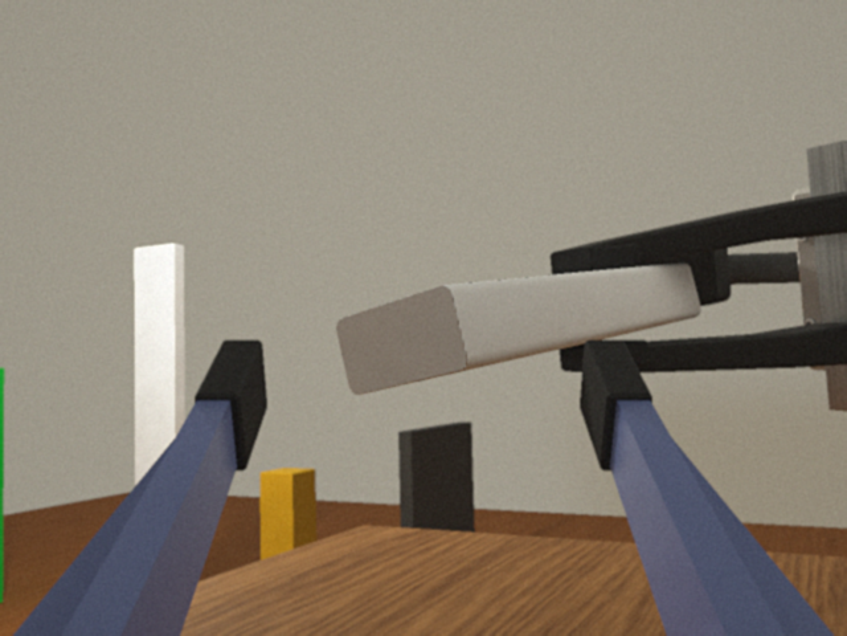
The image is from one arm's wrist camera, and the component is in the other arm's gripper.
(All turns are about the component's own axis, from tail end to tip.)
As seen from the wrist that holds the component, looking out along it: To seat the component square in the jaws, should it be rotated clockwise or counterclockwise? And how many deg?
counterclockwise, 10°

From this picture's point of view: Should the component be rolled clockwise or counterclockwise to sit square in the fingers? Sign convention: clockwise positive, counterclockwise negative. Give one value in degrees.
10

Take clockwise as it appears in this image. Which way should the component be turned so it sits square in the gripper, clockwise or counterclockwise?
clockwise
